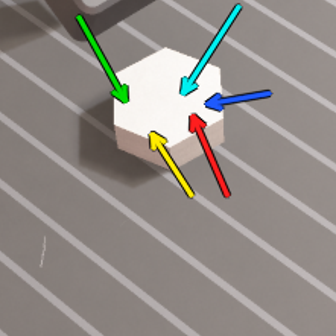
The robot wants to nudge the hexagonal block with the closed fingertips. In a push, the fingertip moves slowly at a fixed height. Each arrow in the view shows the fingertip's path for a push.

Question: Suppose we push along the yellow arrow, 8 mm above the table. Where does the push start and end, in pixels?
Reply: From (191, 195) to (152, 134)

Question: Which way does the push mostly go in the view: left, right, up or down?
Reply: up

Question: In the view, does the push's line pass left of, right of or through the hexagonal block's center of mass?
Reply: Left of it

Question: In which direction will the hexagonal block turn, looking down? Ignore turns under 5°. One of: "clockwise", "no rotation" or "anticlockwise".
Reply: clockwise
